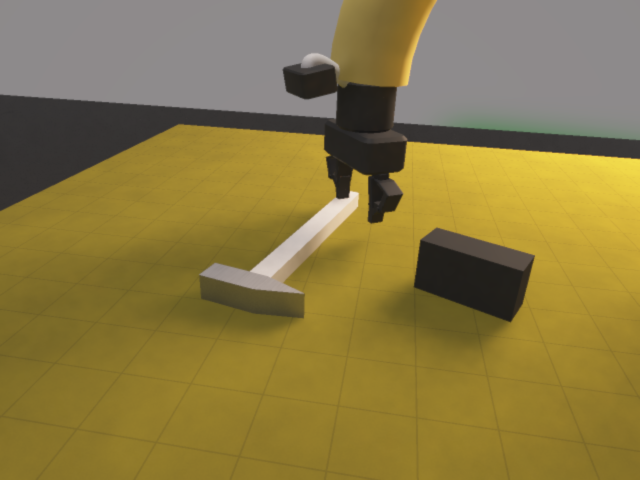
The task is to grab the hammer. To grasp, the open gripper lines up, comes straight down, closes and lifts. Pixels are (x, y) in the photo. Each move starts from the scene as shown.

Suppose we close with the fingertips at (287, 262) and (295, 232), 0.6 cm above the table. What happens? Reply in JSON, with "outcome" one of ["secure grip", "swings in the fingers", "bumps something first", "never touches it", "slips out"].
{"outcome": "bumps something first"}

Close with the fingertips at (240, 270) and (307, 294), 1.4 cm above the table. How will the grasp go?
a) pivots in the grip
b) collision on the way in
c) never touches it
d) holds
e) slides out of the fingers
d

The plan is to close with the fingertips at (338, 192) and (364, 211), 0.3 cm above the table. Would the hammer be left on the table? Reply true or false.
true

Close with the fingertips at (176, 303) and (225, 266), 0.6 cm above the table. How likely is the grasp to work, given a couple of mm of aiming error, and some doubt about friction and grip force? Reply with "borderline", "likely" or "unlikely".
borderline

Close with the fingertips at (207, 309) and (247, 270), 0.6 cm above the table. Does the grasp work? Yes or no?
Yes

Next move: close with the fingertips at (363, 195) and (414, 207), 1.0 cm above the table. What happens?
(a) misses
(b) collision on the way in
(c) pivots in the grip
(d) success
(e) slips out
a
